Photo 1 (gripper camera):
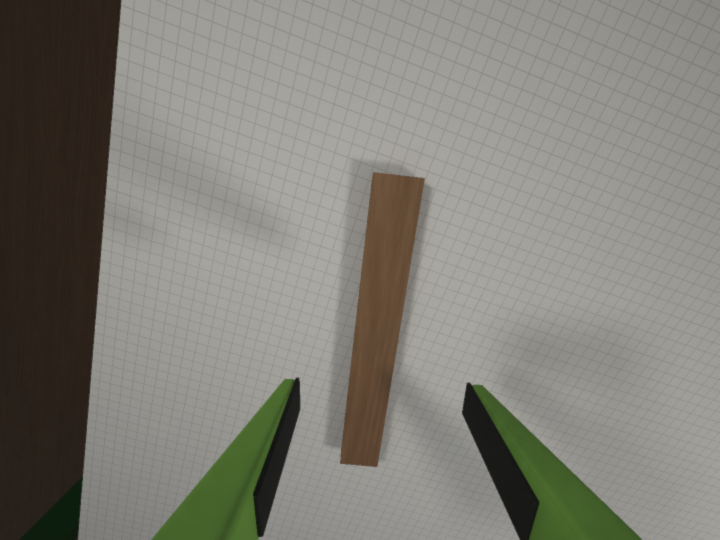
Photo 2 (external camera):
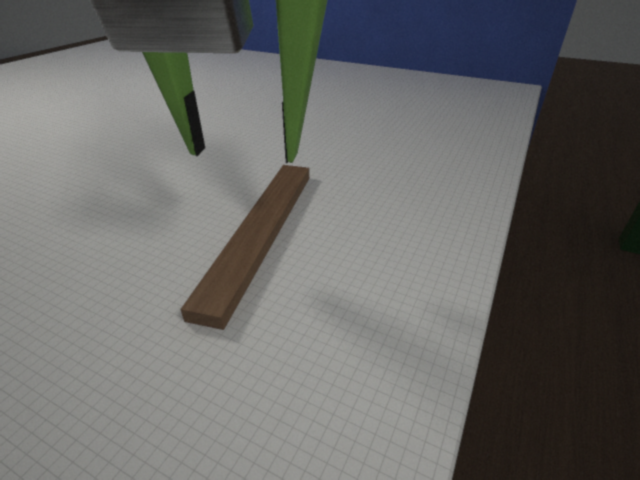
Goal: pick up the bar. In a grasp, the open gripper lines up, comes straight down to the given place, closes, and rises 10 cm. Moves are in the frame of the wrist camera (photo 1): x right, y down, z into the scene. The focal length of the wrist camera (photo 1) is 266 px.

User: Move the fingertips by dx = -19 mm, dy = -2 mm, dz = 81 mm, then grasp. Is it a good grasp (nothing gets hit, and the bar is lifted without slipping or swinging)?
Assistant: No.

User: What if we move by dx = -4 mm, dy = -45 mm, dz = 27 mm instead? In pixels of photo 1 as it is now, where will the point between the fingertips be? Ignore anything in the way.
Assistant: (370, 278)

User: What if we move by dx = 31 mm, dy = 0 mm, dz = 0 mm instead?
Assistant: (462, 395)

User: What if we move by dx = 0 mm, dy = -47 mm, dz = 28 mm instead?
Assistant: (377, 274)

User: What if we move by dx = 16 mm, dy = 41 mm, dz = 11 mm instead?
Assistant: (417, 476)

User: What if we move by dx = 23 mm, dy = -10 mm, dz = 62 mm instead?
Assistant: (411, 333)

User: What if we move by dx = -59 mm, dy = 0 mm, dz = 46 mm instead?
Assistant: (270, 356)

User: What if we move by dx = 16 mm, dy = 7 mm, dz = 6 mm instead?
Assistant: (419, 405)
